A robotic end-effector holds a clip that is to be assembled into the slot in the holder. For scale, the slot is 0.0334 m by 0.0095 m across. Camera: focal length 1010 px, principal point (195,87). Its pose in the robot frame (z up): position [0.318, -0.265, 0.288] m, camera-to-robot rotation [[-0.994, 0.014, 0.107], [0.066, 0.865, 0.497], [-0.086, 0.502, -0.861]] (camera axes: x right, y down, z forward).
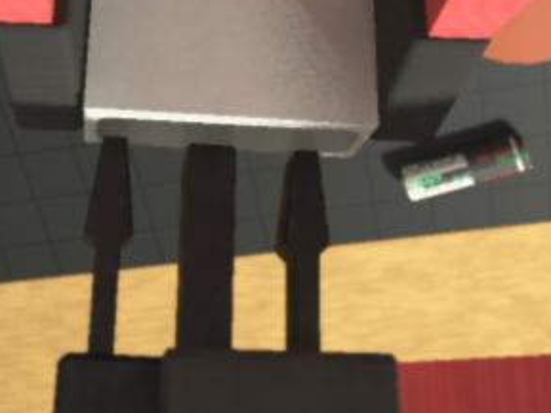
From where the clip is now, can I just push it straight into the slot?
Not yet. Move the clip 2.3 mm right and 6.4 mm to the near side. Then guide it straight in.
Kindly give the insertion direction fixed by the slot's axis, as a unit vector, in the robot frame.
[0.00, -0.62, -0.78]
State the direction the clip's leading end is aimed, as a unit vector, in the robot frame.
[-0.01, -0.62, -0.79]
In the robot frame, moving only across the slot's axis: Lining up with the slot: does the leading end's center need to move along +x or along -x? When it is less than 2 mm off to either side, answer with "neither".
-x
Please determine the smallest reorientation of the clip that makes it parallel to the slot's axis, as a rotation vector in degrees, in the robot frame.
[0, 0, 0]
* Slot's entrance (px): (226,135)
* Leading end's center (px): (208,152)
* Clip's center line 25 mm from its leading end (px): (202,341)
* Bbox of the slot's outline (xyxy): [96, 116, 362, 154]
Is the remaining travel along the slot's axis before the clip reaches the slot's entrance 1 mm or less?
Yes
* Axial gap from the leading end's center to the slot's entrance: 0.3 mm
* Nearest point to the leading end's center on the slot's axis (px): (226,137)
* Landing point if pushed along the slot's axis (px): (208,150)
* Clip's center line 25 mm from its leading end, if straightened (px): (203,341)
